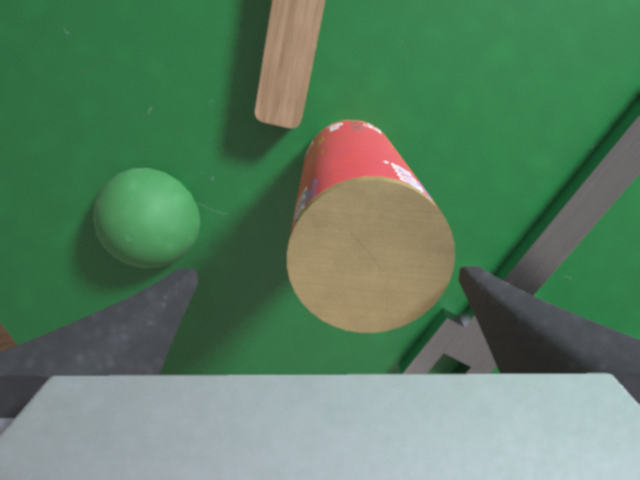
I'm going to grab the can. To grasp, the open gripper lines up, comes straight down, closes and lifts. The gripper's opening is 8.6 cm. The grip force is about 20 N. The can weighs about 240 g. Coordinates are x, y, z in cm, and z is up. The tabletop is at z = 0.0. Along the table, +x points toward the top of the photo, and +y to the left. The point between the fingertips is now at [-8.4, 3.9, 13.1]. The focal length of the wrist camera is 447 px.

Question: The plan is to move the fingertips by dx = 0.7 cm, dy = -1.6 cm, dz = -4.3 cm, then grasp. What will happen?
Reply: It's held firmly, and lifts cleanly.

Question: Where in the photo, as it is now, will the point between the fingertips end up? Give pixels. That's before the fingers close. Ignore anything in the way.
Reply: [364, 212]

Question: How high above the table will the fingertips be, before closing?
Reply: 8.7 cm
